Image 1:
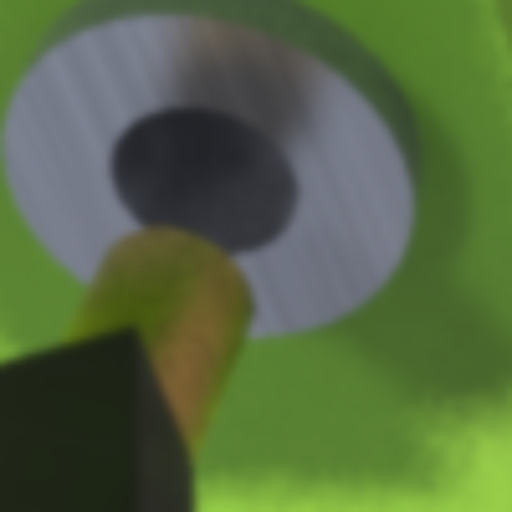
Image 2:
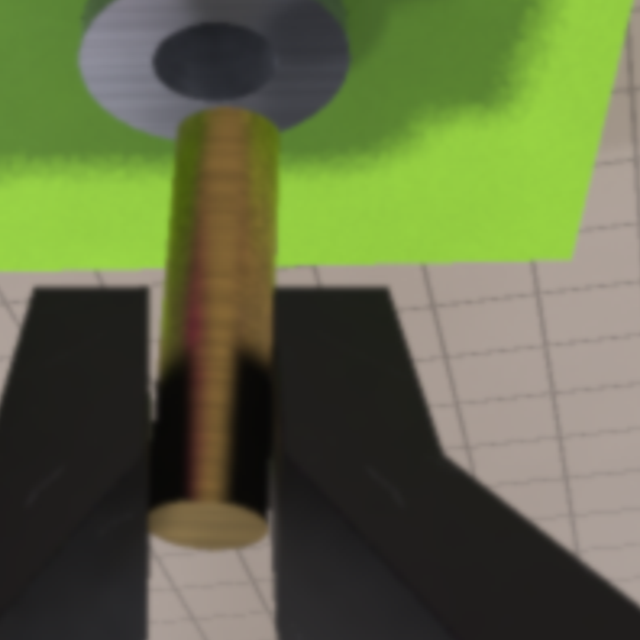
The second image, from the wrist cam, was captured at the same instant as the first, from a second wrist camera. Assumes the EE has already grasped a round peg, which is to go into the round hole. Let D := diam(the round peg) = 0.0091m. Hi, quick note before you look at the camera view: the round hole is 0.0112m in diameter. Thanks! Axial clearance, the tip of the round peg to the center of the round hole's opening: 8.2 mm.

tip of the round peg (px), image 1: [176, 292]
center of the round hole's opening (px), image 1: [203, 182]
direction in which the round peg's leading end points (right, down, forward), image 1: [0.34, -0.52, 0.79]
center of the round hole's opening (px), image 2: [214, 63]
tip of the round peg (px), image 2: [228, 137]
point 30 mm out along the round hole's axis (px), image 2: [219, 364]
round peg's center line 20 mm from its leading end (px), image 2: [216, 349]
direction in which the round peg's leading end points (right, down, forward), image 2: [0.06, -0.76, 0.65]
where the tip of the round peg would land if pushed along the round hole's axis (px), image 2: [226, 63]
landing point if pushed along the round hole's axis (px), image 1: [208, 196]
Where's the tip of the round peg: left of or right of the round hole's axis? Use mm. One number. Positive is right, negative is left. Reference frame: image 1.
0.5
